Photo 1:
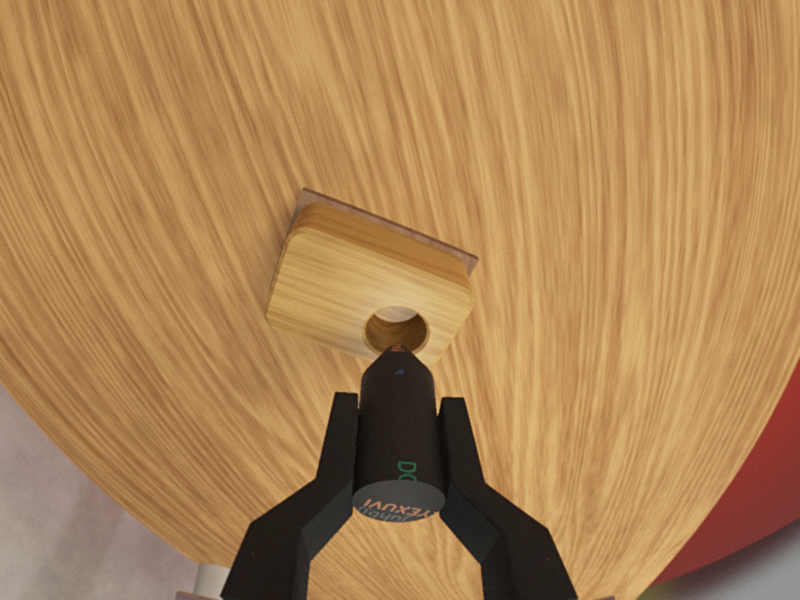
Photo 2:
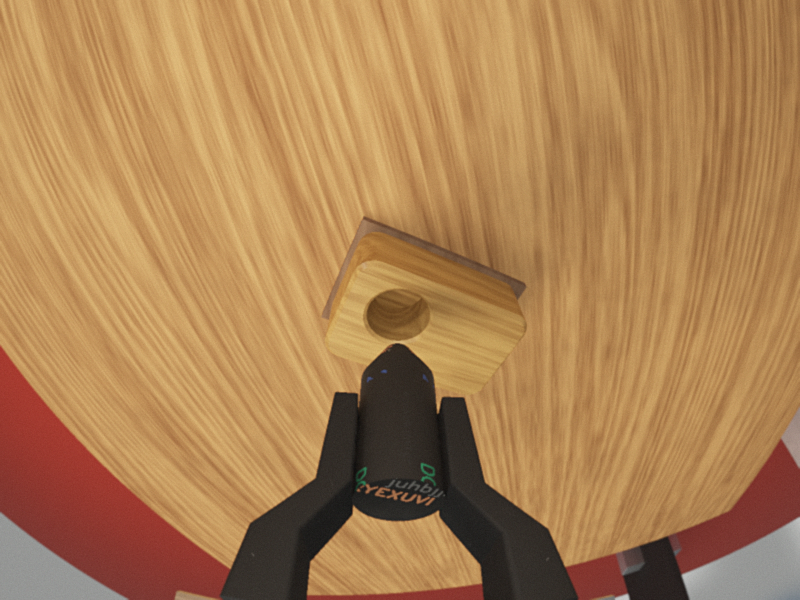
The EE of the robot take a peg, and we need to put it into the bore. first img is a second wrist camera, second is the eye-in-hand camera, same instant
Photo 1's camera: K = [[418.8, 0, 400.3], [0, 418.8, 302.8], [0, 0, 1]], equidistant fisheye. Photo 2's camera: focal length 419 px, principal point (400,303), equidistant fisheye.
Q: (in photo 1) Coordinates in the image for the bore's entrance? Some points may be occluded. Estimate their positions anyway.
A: (396,333)
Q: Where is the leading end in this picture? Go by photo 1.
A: (397,354)
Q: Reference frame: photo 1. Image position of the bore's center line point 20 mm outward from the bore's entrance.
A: (396,368)
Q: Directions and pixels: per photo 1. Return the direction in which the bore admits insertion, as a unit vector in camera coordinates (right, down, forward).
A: [-0.01, -0.57, 0.82]
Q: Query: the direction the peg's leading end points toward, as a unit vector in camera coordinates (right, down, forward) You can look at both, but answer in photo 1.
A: [-0.01, -0.57, 0.82]
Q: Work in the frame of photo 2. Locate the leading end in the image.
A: (397,353)
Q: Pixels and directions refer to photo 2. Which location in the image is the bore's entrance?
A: (398,318)
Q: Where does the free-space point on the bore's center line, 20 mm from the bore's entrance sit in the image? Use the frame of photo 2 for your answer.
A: (398,352)
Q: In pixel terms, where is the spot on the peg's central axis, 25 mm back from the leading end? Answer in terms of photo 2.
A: (397,405)
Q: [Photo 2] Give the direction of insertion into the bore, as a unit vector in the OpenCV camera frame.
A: [-0.01, -0.57, 0.82]
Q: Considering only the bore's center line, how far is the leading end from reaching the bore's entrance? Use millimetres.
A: 16.5 mm
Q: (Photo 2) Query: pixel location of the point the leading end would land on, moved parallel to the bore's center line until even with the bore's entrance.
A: (397,325)
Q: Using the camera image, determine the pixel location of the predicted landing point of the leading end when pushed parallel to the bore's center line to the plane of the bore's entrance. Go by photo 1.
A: (397,326)
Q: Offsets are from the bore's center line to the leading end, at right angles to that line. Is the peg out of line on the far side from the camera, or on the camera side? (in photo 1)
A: On the camera side, 3.6 mm.
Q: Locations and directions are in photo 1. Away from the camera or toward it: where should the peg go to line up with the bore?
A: Away from it
